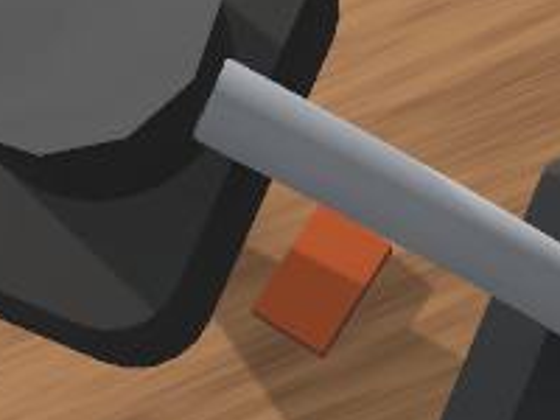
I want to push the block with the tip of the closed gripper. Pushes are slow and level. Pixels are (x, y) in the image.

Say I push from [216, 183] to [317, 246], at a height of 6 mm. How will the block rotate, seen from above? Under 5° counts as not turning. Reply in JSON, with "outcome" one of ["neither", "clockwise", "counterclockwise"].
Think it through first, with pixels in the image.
In the image, it goes mostly right.
The center of mass is at [322, 280].
The push's line passes above the center of mass.
Pushing right, above the center of mass, turns it clockwise.
Answer: {"outcome": "clockwise"}
